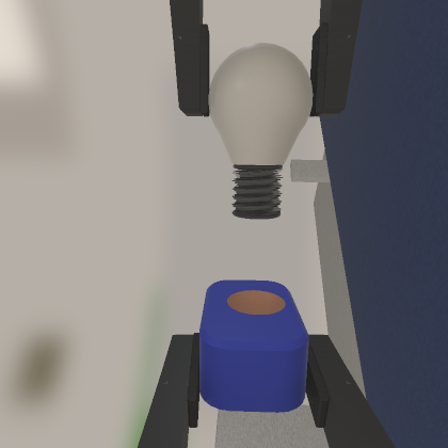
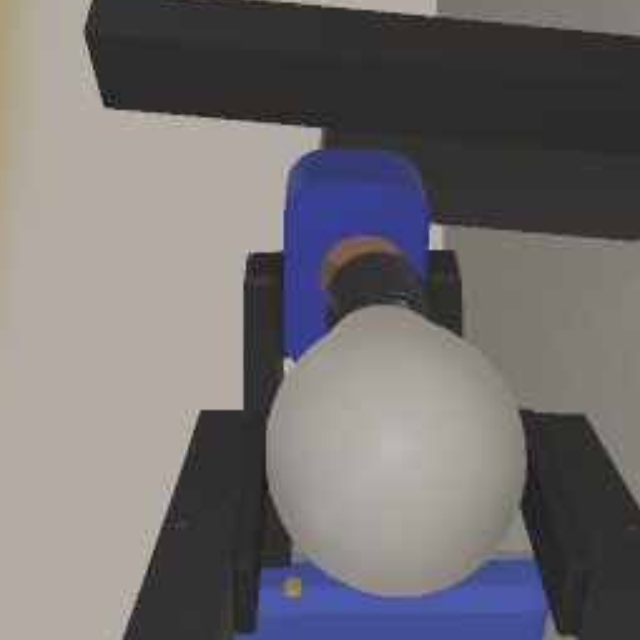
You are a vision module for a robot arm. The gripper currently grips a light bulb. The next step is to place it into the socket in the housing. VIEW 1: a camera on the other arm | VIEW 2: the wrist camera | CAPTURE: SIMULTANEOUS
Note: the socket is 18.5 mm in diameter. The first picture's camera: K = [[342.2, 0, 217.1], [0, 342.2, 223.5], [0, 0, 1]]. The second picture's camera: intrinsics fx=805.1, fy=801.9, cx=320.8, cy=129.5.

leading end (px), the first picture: [256, 215]
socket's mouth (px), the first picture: [256, 301]
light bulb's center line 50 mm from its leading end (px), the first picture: [261, 56]
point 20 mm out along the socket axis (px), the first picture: [257, 241]
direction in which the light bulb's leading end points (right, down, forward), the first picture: [-0.01, 0.98, 0.20]
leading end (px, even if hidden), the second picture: [375, 292]
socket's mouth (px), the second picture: [364, 275]
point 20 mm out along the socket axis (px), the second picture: [370, 332]
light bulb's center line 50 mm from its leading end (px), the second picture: [403, 532]
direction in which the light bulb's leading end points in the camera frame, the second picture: [0.00, -0.35, 0.94]
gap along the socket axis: 26 mm
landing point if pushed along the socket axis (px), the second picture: [367, 222]
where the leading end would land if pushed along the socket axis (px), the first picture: [254, 287]
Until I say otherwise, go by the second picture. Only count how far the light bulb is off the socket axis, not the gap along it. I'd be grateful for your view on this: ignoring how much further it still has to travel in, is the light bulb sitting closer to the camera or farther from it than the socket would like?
closer
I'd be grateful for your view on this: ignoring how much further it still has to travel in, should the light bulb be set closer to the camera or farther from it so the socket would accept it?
farther
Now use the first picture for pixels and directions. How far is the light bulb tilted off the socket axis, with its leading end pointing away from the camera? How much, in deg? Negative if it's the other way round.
0
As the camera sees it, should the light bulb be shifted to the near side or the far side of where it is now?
the near side
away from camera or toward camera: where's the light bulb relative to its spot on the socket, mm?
away from camera, 12 mm
